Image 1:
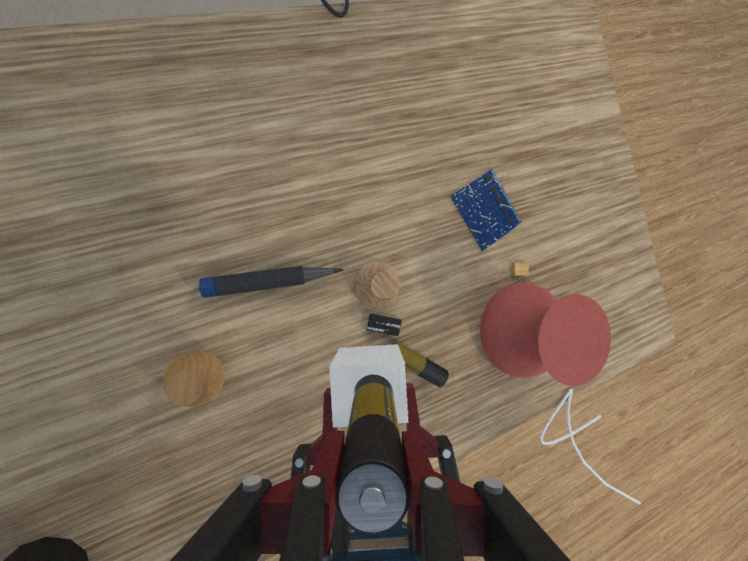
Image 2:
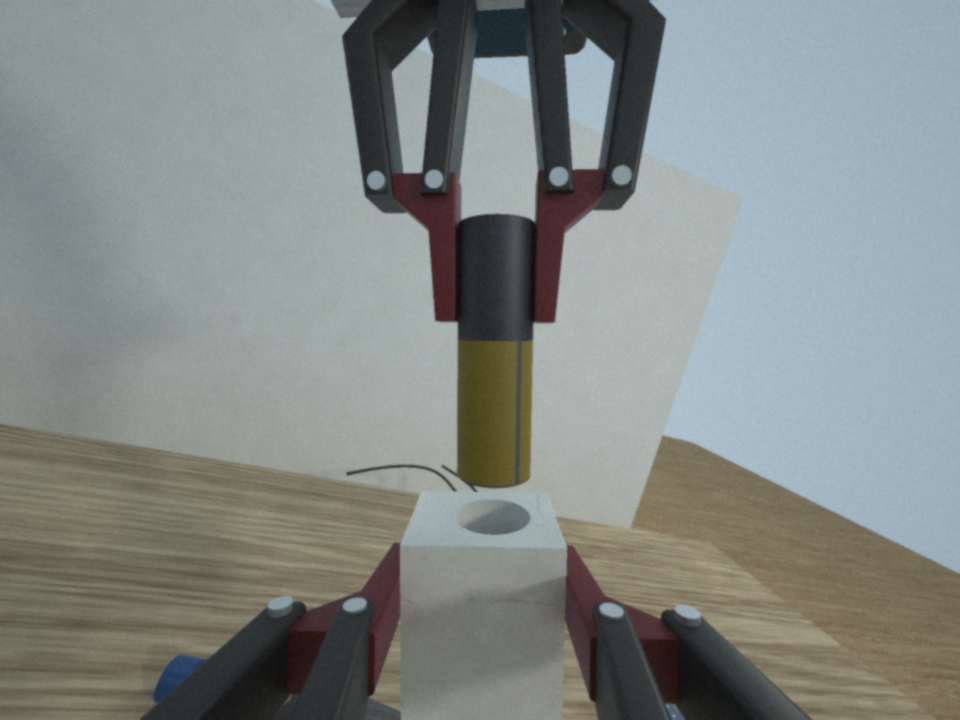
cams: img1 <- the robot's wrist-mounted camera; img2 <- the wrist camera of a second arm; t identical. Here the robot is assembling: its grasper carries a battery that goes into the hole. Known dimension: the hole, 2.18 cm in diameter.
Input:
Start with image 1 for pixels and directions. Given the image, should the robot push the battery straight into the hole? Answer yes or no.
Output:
Yes. It's lined up and straight, so slide it straight in.
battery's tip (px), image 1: (373, 403)
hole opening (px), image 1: (373, 394)
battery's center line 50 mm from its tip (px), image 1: (372, 458)
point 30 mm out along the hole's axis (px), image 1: (373, 418)
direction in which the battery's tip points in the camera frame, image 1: [0.00, 0.01, 1.00]
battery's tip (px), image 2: (493, 474)
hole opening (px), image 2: (492, 515)
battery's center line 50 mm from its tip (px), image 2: (495, 298)
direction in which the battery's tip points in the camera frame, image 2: [-0.01, 1.00, 0.08]
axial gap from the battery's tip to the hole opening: 1.20 cm
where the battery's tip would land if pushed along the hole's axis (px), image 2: (492, 515)
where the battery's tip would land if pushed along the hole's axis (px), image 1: (373, 394)
